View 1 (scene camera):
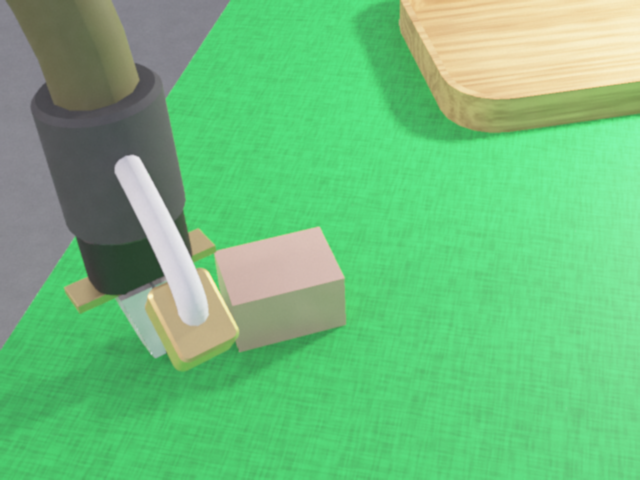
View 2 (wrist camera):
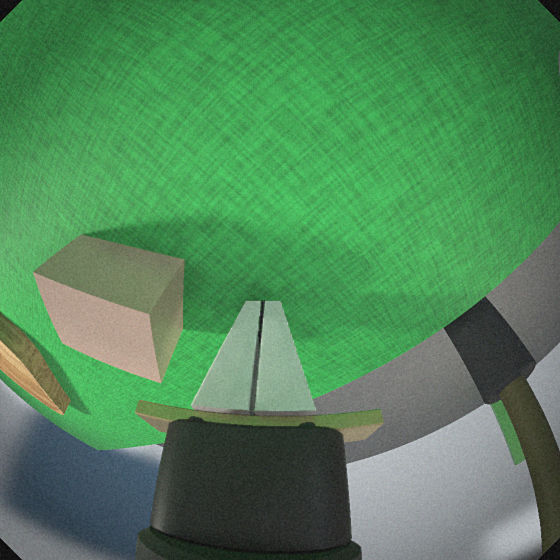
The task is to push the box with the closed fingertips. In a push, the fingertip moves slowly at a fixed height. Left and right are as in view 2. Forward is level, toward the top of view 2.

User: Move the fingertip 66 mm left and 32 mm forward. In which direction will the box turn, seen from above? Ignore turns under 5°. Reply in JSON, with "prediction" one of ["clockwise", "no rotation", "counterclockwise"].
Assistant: {"prediction": "counterclockwise"}
